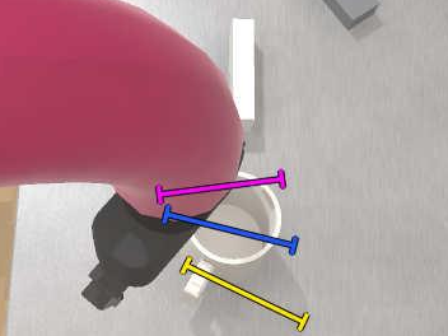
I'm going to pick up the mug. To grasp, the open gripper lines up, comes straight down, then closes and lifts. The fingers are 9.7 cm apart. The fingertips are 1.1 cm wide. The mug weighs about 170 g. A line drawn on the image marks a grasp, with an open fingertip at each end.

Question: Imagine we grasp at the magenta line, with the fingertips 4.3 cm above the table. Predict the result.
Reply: A finger catches its edge, and pushes it aside.
